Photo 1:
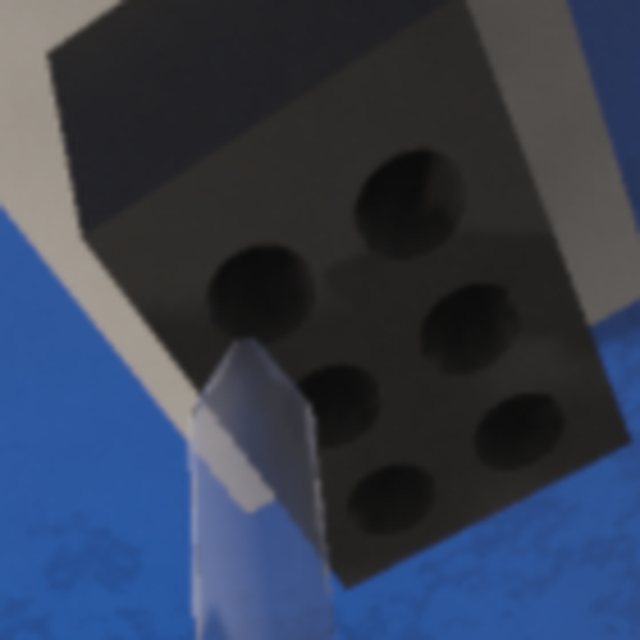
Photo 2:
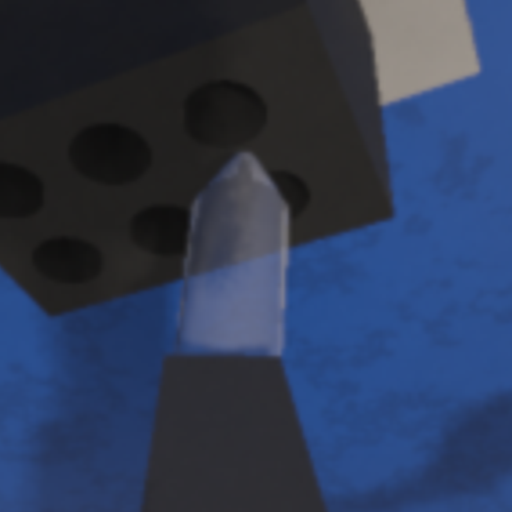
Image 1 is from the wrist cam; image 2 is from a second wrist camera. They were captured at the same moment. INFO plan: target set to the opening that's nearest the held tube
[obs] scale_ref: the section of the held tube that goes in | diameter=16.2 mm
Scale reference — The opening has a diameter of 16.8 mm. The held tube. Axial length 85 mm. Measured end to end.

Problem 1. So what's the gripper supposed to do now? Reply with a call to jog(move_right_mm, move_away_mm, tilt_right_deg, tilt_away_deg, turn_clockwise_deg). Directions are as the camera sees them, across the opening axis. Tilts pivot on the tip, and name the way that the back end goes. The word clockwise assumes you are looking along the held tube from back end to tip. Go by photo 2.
jog(-3.7, 5.1, 5, 8, 0)
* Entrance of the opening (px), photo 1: (261, 296)
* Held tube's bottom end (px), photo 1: (245, 350)
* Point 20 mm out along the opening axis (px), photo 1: (288, 377)
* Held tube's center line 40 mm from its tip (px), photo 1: (261, 573)
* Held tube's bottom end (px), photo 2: (245, 161)
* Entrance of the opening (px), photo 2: (223, 115)
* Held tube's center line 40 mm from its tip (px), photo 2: (230, 325)
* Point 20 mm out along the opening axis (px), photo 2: (225, 195)
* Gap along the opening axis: 17.1 mm
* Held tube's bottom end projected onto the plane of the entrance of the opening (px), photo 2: (242, 93)
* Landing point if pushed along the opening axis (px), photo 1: (224, 281)
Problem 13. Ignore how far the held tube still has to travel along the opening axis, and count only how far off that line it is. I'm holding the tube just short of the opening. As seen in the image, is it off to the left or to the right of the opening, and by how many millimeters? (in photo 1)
To the left, 4.5 mm
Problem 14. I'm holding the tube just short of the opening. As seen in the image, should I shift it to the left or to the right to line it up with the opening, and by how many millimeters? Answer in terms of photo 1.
To the right, 4.5 mm
